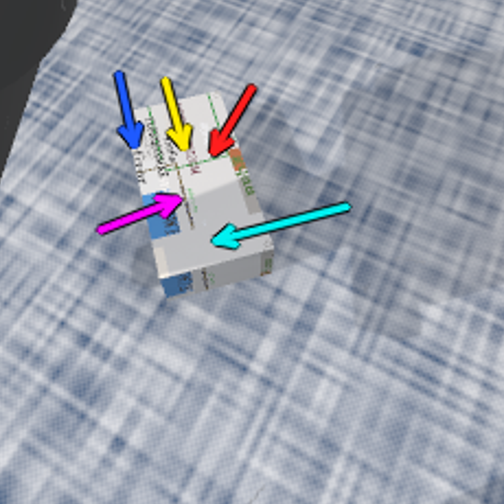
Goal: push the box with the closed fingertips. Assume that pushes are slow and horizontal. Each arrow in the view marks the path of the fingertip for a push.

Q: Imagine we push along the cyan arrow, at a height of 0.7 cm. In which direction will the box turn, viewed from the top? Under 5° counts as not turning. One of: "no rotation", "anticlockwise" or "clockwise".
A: clockwise
